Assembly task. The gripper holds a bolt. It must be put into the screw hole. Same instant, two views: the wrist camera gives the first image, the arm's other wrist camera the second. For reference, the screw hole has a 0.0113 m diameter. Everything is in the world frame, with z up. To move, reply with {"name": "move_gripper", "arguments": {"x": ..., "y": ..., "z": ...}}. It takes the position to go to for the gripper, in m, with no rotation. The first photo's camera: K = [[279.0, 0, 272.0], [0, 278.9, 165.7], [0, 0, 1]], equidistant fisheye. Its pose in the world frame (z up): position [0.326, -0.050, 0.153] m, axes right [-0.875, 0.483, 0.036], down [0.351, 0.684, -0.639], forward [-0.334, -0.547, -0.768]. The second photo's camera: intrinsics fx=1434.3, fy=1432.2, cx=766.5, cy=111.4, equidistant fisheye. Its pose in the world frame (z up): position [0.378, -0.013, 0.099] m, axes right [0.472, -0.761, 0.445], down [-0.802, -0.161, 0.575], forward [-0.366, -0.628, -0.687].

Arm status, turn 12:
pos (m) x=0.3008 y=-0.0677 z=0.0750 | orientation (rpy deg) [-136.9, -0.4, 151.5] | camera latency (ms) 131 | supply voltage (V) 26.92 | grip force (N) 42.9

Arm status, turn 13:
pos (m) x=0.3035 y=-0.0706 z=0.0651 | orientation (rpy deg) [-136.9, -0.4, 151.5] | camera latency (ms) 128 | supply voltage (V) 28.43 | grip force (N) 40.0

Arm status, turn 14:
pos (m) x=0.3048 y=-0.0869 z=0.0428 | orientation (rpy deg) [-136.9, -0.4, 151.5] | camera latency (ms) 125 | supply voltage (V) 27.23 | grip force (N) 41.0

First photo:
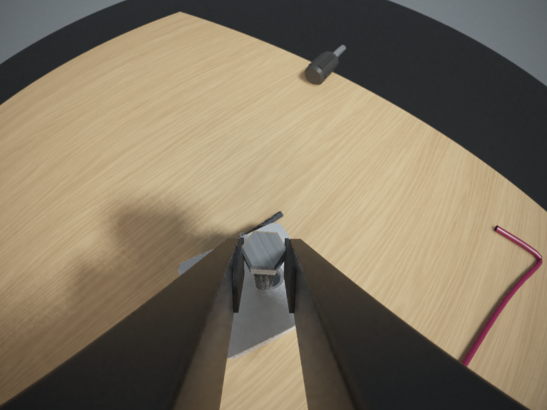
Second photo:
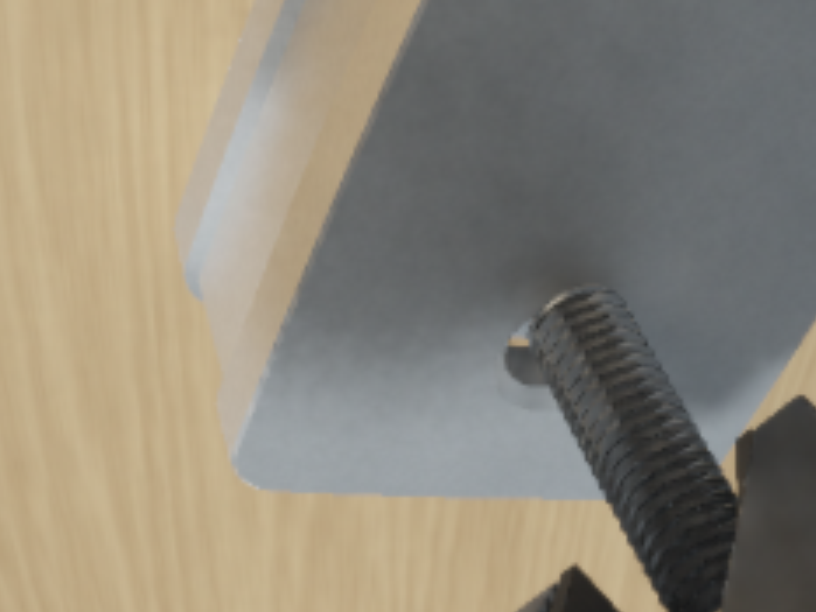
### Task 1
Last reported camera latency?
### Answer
125 ms
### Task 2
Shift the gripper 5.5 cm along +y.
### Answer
{"name": "move_gripper", "arguments": {"x": 0.3048, "y": -0.0319, "z": 0.0428}}
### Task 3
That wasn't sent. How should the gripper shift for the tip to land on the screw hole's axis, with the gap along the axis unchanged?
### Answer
{"name": "move_gripper", "arguments": {"x": 0.3003, "y": -0.0881, "z": 0.0428}}
